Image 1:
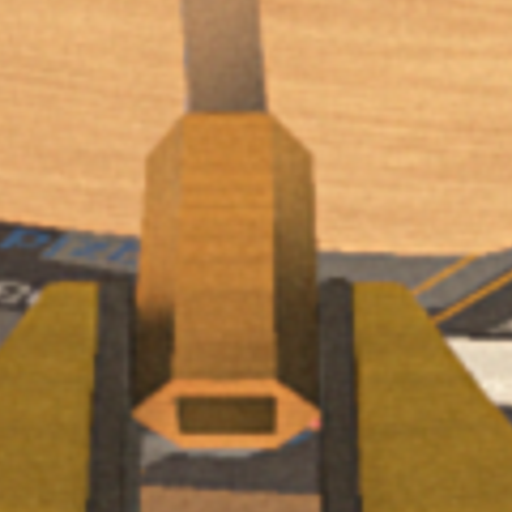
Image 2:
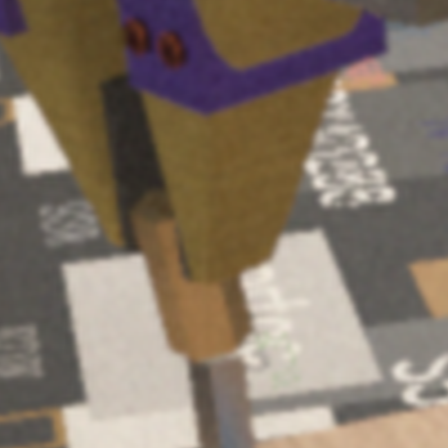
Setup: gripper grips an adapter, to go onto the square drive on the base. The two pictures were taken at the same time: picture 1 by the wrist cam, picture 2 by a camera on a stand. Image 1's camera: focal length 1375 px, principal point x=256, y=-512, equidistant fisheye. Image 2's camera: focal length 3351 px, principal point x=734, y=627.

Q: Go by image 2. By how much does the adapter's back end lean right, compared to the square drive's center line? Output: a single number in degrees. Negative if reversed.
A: -7
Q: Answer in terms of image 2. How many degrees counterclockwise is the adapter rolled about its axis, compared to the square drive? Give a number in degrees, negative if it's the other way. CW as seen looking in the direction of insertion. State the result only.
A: 0
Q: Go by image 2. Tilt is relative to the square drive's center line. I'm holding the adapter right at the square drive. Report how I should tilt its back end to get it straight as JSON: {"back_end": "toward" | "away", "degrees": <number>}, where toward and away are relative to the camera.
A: {"back_end": "away", "degrees": 9}
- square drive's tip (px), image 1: x=228, y=129
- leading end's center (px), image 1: x=229, y=153
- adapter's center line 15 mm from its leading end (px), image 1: x=227, y=317
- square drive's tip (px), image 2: x=214, y=354
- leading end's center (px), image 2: x=212, y=340
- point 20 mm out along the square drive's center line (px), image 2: x=196, y=224
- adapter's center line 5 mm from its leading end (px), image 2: x=204, y=311
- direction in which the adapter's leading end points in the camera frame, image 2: [0.15, 0.81, 0.57]
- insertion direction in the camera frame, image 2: [0.06, 0.90, 0.43]
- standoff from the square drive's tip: 2 mm
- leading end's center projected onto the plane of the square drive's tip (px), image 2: x=214, y=354
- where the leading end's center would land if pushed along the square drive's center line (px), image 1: x=228, y=128
